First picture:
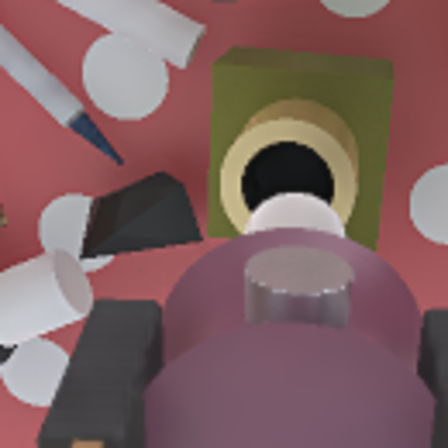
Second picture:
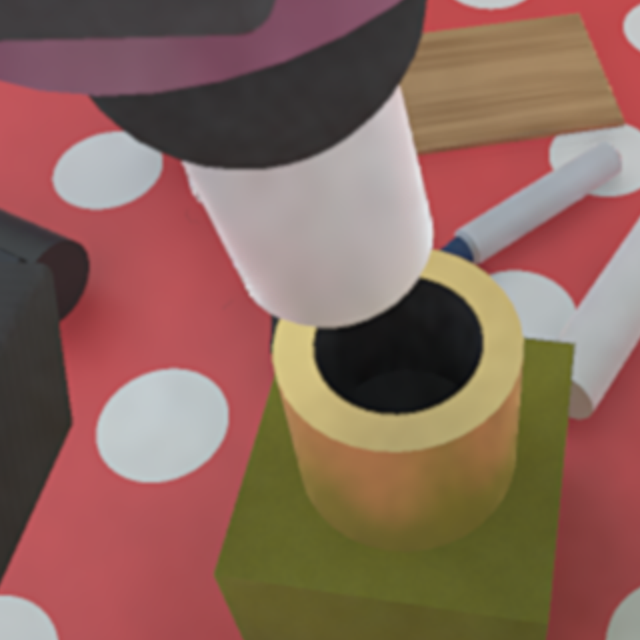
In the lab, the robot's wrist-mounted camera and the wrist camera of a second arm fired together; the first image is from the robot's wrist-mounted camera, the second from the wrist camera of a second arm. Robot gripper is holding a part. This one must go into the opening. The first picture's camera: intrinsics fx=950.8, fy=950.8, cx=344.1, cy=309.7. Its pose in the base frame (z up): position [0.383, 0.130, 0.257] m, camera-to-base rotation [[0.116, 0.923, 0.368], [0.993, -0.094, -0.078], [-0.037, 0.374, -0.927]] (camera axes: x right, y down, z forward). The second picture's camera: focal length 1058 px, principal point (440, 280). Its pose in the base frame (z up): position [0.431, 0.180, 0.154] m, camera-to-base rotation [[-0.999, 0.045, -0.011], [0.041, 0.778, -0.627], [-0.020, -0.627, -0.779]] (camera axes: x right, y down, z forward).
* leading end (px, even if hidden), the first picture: (295, 237)
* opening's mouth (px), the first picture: (287, 187)
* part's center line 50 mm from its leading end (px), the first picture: (291, 365)
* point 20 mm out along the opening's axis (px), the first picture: (278, 212)
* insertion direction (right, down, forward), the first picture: [0.04, -0.37, 0.93]
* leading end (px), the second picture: (337, 248)
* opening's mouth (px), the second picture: (398, 341)
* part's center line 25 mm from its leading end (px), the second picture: (274, 77)
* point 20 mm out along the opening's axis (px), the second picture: (389, 234)
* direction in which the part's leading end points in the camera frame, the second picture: [0.14, 0.57, 0.81]
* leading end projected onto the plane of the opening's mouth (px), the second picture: (354, 362)
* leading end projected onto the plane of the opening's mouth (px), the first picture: (303, 209)
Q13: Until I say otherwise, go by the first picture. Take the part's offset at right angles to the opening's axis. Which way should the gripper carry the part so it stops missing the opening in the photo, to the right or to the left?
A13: It should carry it to the left.
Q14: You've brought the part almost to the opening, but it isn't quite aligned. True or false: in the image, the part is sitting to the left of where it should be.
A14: False
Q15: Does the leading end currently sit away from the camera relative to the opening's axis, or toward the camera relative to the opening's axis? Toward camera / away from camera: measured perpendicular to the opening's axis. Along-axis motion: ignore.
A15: away
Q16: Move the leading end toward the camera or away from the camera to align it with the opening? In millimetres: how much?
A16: toward, 3.7 mm
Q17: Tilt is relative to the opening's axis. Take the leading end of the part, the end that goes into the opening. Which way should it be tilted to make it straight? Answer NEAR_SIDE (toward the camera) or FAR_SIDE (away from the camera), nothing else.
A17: FAR_SIDE
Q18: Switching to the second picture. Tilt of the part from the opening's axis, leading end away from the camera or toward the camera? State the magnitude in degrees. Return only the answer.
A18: away, 3°
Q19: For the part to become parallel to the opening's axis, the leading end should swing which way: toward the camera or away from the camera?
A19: toward
